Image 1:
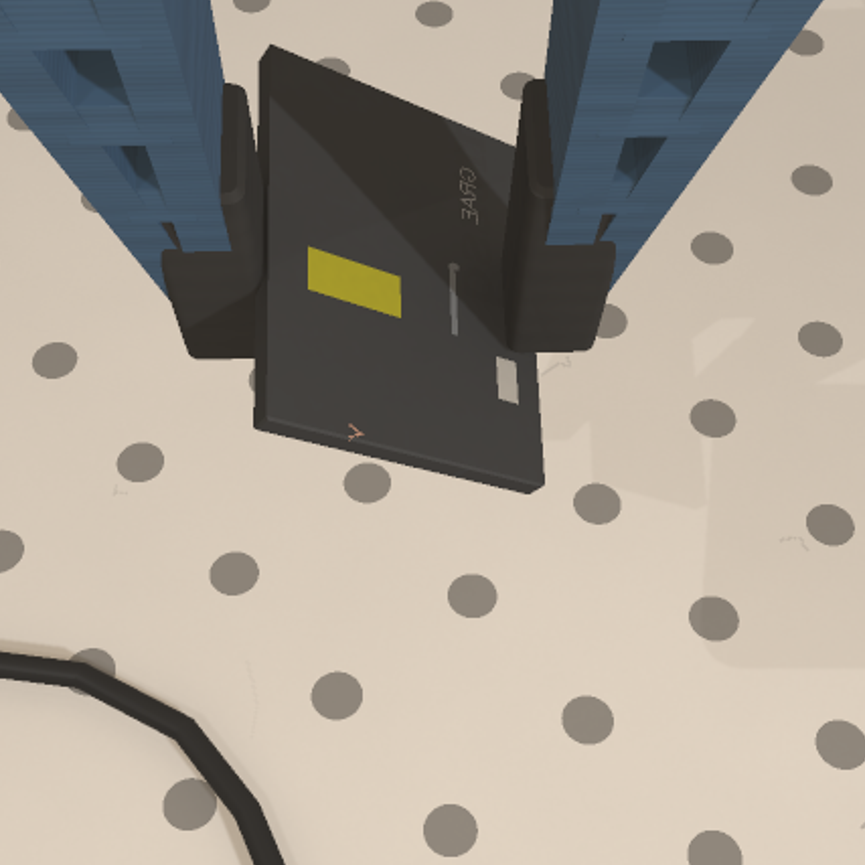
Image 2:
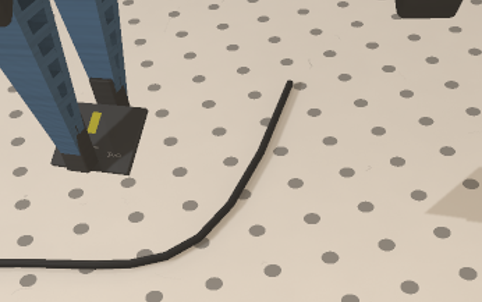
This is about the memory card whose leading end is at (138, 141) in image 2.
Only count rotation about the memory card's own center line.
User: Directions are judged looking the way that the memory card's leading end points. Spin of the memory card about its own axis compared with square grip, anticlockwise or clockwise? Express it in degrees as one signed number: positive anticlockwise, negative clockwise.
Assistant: -32

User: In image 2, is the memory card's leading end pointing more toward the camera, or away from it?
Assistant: Toward
